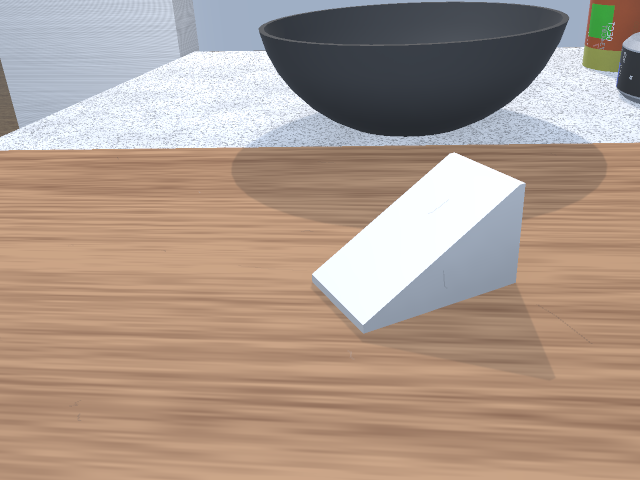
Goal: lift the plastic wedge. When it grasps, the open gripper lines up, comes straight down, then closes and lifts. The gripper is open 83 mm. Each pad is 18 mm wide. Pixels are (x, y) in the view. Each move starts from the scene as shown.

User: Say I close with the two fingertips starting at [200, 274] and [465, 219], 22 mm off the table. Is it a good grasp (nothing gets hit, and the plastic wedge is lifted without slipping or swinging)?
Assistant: No.

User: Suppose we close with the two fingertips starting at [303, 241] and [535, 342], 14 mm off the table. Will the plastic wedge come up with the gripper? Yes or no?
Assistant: No

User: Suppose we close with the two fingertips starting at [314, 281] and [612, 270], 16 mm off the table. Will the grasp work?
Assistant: No.

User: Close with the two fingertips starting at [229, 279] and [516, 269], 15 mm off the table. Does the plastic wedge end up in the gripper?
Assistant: No

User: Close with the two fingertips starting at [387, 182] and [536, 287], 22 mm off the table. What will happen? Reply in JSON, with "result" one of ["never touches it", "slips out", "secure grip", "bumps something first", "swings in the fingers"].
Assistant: {"result": "secure grip"}
